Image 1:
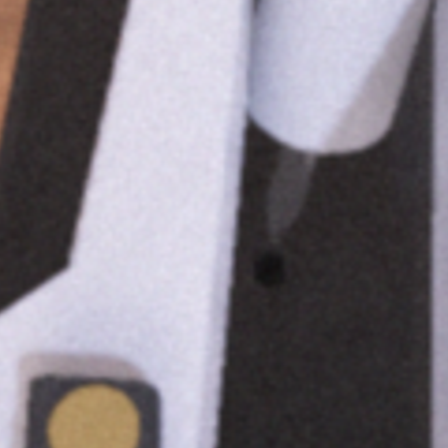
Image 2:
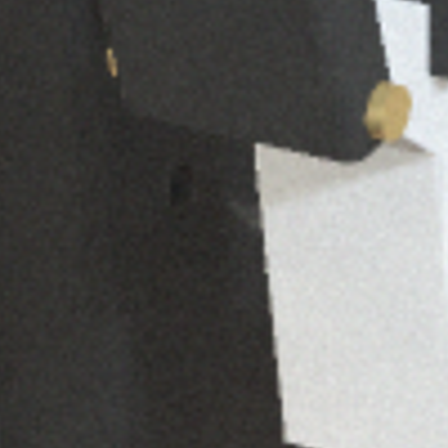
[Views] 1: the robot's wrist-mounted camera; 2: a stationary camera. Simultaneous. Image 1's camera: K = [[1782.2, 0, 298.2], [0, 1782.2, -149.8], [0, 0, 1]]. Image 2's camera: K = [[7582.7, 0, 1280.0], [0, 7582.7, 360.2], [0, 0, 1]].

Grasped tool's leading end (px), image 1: (273, 241)
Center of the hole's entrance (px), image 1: (271, 268)
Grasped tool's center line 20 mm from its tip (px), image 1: (330, 43)
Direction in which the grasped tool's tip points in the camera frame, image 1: [-0.21, 0.82, 0.52]
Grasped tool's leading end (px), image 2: (222, 196)
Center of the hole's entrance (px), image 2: (181, 184)
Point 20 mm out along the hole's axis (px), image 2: (388, 234)
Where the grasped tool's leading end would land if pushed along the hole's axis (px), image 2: (180, 186)
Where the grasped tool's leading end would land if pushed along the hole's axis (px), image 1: (272, 268)

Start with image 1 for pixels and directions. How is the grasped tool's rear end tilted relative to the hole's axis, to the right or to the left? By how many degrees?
Right, 11.1 degrees

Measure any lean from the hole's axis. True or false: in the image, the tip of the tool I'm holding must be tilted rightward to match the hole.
True

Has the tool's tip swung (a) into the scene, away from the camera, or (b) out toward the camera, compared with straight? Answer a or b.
b

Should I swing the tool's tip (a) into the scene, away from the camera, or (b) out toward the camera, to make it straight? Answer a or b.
a
